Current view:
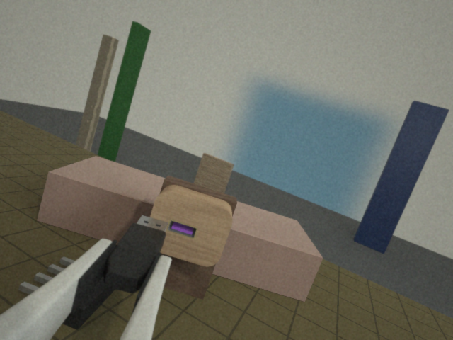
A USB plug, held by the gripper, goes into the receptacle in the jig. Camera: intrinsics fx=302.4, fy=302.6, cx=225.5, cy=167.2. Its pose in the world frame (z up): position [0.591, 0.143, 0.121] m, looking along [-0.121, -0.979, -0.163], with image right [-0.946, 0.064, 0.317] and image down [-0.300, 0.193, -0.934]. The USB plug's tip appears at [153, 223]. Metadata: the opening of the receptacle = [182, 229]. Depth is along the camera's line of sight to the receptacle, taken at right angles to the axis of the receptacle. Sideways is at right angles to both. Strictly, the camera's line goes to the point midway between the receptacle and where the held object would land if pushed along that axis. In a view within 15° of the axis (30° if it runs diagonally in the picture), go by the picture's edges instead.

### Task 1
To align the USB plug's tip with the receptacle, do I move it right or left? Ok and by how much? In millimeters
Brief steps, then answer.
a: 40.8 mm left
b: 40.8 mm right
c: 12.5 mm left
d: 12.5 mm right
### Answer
Tip at [153, 223], receptacle at [182, 229]
Gap along the axis ≈ 1.4 mm
Pushed straight in, it lands at [154, 221]
Its miss has a component of 27.8 px left
Scale that way ≈ 2.22 px/mm
Offset = 27.8 / 2.22 = 12.5 mm
Answer: d

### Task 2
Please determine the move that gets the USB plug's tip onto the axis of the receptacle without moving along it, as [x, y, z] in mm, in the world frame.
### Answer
[-12.8, 0.9, 0.6]

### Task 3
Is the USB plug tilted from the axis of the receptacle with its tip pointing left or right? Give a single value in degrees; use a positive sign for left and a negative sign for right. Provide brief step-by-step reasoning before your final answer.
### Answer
Tip at [153, 223]
30 mm back along its center line: [134, 257]
If it were straight, that would be at [133, 253]
The difference has a component of 3.0 px right
At about 2.89 px/mm, that's 3.0 / 2.89 = 1.0 mm
Its tail end leans asin(1.0 / 30) = 2° that way, so its tip points left
Answer: 2

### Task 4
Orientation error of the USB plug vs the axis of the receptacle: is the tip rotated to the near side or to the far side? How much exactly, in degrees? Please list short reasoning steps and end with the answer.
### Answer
If it were straight, the USB plug would be seen about 24° from end-on
It's seen about 26° from end-on
Its tail end leans 26 - 24 = 2° to the far side, so its tip points to the near side
Answer: 2° to the near side

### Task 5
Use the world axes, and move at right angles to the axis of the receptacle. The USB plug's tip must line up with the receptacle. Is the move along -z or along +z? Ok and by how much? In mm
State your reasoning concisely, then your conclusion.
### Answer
Move right ≈ 12.5 mm, along [-0.98, 0.07, -0.17]
Move to the far side ≈ -2.8 mm, along [0.16, -0.01, -0.99]
z: 12.5 × -0.17 + -2.8 × -0.99 = 0.6 mm
Answer: 0.6 mm +z

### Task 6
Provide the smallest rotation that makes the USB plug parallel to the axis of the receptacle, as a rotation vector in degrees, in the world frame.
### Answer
[3, 0, -2]

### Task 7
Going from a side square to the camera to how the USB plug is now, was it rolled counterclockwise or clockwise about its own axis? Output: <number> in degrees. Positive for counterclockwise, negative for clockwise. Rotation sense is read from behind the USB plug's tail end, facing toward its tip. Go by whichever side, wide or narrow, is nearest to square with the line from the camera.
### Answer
13

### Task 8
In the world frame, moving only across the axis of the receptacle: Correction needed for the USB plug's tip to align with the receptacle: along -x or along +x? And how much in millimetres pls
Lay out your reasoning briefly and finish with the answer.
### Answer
Move right ≈ 12.5 mm, along [-0.98, 0.07, -0.17]
Move to the far side ≈ -2.8 mm, along [0.16, -0.01, -0.99]
x: 12.5 × -0.98 + -2.8 × 0.16 = -12.7 mm
Answer: 12.7 mm -x

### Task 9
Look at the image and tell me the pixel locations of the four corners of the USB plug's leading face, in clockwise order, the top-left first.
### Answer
[142, 214], [168, 222], [165, 231], [139, 223]

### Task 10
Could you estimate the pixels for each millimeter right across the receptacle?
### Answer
2.2

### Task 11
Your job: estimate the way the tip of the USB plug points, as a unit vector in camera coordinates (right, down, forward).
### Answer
[-0.01, -0.23, 0.97]

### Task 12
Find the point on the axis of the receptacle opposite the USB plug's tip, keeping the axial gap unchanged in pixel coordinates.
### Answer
[181, 230]
